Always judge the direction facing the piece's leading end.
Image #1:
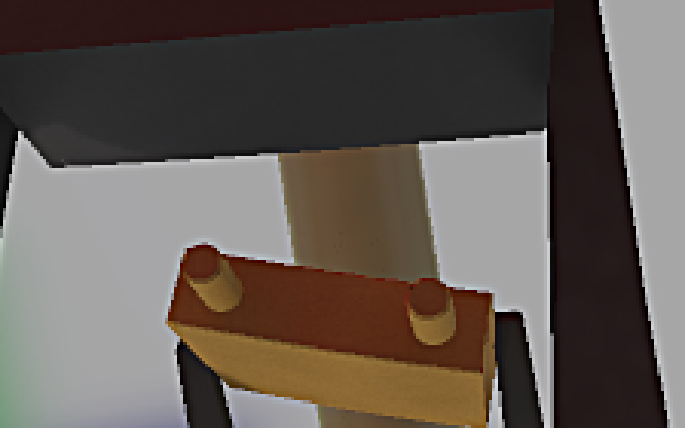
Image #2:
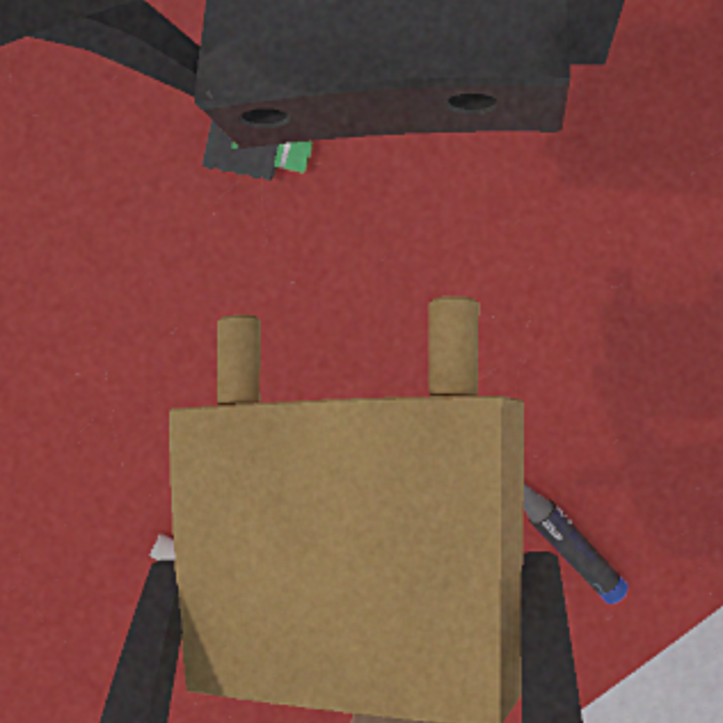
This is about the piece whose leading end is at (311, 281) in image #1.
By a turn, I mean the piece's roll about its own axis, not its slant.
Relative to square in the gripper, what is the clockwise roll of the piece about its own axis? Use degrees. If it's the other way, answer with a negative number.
+13
